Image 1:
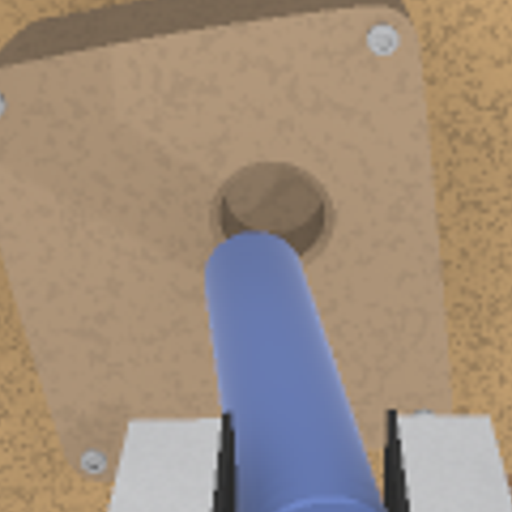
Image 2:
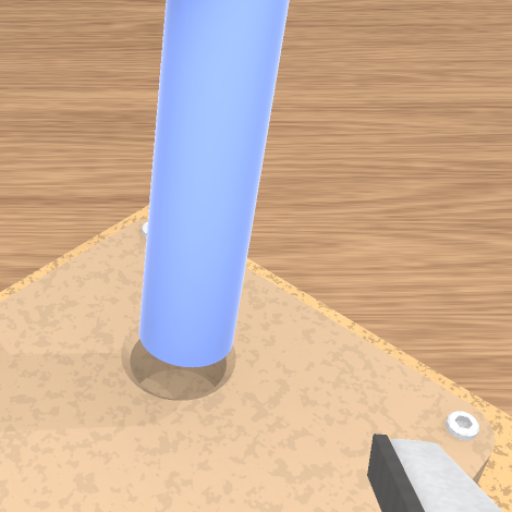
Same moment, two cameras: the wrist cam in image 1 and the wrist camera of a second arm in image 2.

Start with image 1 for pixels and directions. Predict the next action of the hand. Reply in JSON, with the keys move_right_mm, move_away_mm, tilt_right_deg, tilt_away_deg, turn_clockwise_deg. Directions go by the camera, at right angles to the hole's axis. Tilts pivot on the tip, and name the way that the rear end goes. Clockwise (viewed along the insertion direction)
{"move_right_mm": 2.3, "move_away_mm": -5.3, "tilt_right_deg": -7, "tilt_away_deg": 4, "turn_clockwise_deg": 0}
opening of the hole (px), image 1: [271, 219]
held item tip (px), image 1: [253, 277]
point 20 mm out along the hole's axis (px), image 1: [269, 272]
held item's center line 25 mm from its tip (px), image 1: [270, 348]
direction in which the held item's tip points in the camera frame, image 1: [-0.13, -0.57, 0.81]
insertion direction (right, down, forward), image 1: [0.00, -0.62, 0.78]
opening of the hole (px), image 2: [178, 354]
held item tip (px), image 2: [186, 334]
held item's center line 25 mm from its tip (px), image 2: [202, 201]
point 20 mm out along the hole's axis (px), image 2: [181, 270]
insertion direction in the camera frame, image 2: [0.01, 0.81, 0.59]
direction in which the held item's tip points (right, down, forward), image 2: [-0.07, 0.87, 0.49]
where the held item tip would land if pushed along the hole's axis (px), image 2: [184, 379]
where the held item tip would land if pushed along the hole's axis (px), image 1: [255, 248]
